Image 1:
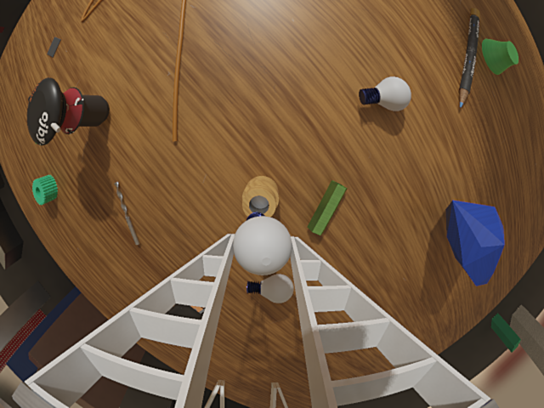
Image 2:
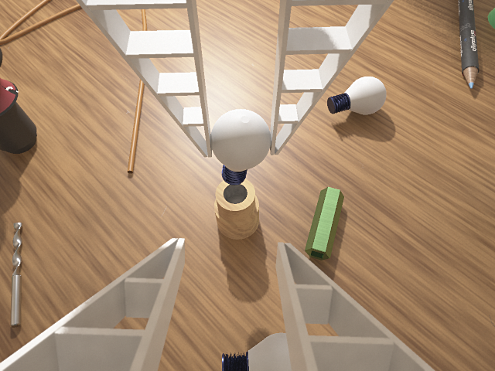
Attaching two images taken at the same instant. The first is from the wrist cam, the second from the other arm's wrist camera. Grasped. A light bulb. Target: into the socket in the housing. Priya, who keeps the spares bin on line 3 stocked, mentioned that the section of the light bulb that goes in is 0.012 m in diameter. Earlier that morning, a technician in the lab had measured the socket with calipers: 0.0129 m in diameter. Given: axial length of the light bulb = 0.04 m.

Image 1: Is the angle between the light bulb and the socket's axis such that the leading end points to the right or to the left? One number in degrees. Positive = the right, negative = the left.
-10

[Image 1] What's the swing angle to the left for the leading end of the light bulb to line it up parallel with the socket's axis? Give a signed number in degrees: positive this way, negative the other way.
-10
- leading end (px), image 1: (256, 221)
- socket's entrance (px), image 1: (259, 205)
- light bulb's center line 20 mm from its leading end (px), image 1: (260, 238)
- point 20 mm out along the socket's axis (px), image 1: (256, 217)
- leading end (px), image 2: (233, 175)
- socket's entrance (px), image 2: (235, 193)
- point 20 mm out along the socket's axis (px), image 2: (233, 172)
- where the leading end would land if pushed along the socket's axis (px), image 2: (235, 197)
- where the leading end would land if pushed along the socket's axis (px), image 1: (259, 208)
